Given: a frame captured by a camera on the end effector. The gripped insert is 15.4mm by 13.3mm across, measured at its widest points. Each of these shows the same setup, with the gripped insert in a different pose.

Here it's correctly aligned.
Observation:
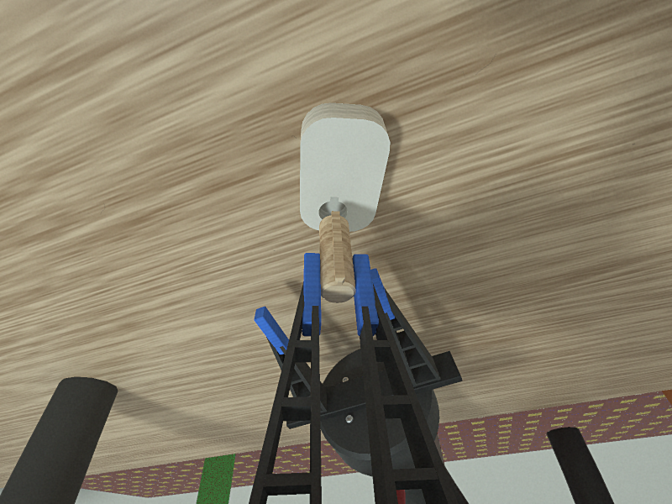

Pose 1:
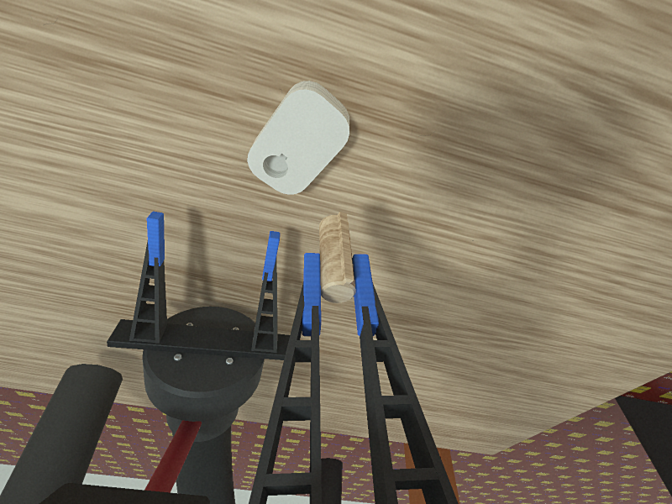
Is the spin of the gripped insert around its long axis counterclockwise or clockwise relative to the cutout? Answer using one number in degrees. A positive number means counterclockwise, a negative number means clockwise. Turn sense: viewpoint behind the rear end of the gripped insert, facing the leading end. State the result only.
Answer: 12

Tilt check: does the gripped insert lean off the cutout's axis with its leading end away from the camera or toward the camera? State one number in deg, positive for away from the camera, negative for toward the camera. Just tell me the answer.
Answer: -2
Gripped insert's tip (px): (333, 224)
